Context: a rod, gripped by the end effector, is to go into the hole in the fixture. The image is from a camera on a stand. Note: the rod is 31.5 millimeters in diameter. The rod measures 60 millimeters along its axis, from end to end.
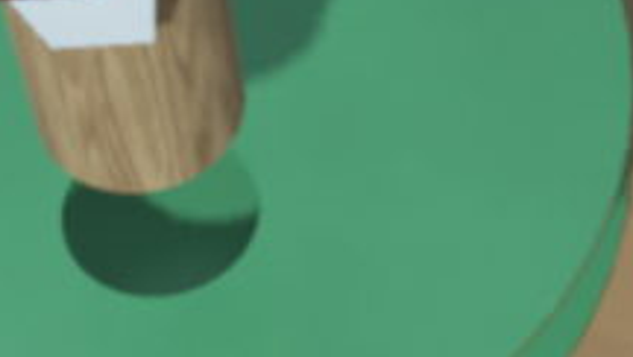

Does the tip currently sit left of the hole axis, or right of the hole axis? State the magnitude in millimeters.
right, 0.7 mm

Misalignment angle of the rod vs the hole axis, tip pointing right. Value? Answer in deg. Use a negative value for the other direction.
0

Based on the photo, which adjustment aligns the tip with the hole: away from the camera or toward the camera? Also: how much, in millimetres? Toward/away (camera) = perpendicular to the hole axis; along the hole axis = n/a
away, 0.8 mm

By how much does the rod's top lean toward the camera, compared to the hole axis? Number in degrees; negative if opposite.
0

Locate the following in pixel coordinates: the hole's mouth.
x=161, y=210

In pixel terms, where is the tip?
x=143, y=111

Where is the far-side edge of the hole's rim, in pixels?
x=143, y=130

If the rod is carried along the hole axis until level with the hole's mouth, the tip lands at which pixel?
x=166, y=214

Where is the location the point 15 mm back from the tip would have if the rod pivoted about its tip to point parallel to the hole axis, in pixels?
x=130, y=56
